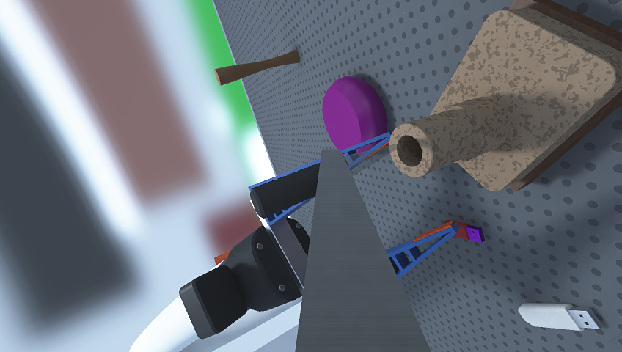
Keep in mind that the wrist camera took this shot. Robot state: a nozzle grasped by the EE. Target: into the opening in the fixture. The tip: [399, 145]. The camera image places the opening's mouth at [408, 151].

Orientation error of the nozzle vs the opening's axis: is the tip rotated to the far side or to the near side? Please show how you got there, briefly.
If it were straight, the nozzle would be seen about 47° from end-on
It's seen about 50° from end-on
Its rear end leans 50 - 47 = 3° to the far side, so its tip points to the near side
So: near side
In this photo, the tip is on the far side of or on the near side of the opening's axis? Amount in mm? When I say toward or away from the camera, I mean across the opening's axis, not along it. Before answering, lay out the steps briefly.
Tip at [399, 145], opening at [408, 151]
Gap along the axis ≈ 7.5 mm
Pushed straight in, it lands at [410, 141]
Its miss has a component of 4.9 px to the near side
Scale that way ≈ 1.58 px/mm
Offset = 4.9 / 1.58 = 3.1 mm
So: 3.1 mm to the near side
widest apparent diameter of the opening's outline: 33 px
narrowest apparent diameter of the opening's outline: 24 px
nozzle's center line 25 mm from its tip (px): [355, 163]
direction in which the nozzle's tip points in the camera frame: [0.85, -0.35, 0.39]
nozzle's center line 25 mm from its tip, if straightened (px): [356, 160]
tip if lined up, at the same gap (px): [397, 155]
